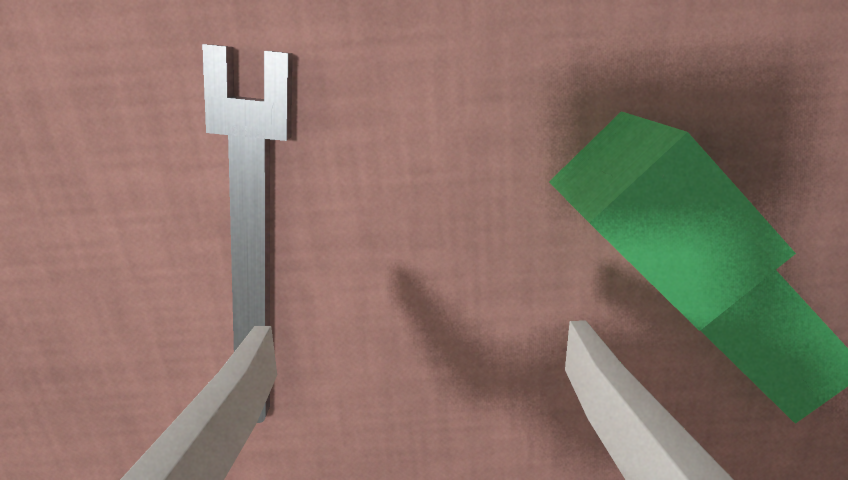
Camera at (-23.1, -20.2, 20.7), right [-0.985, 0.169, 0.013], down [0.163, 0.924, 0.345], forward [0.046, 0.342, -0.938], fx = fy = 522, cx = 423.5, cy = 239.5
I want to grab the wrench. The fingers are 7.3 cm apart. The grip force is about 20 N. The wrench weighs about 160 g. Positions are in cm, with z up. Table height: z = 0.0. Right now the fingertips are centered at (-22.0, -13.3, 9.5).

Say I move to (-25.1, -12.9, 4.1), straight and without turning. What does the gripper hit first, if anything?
The stepped block

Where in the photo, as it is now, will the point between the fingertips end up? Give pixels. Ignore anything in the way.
(510, 259)

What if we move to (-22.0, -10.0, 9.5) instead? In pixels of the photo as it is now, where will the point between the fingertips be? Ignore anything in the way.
(442, 452)

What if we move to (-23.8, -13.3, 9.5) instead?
(492, 337)

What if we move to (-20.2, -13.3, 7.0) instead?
(359, 313)

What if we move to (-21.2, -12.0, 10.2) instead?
(399, 416)

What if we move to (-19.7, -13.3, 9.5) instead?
(331, 362)

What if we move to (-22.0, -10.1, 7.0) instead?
(438, 394)
